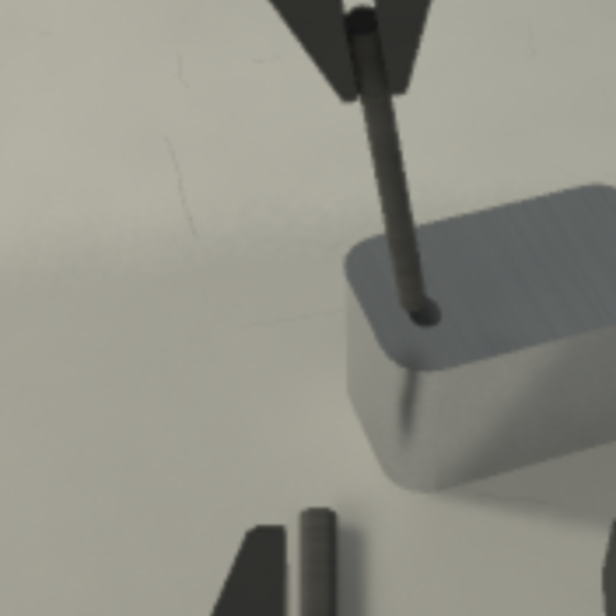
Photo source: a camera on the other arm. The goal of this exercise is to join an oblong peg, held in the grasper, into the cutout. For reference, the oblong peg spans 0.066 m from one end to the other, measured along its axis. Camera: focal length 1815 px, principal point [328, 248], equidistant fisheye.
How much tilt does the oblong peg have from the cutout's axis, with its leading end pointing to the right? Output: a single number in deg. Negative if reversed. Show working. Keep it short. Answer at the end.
Leading end at [412, 298]
50 mm back along its center line: [375, 93]
If it were straight, that would be at [415, 72]
The difference has a component of 39.3 px to the left
At about 6.36 px/mm, that's 39.3 / 6.36 = 6.2 mm
Its top leans asin(6.2 / 50) = 7° that way, so its leading end points to the right
=> 7
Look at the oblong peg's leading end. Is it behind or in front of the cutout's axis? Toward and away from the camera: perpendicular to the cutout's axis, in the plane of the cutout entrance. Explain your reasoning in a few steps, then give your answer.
Leading end at [412, 298], cutout at [424, 311]
Gap along the axis ≈ 8.8 mm
Pushed straight in, it lands at [412, 333]
Its miss has a component of 21.4 px toward the viewer
Scale that way ≈ 3.93 px/mm
Offset = 21.4 / 3.93 = 5.4 mm
=> In front
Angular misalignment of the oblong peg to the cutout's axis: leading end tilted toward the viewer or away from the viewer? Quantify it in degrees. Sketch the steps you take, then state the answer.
If it were straight, the oblong peg would be seen about 45° from end-on
It's seen about 40° from end-on
Its top leans 45 - 40 = 5° toward the viewer, so its leading end points away from the viewer
=> Away, 5°
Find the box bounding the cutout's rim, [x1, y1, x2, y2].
[405, 296, 442, 327]
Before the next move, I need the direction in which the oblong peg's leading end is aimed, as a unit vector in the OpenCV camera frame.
[0.15, 0.66, 0.74]
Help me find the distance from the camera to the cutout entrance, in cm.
33.0 cm
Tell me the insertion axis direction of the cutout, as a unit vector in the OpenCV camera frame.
[0.02, 0.73, 0.68]
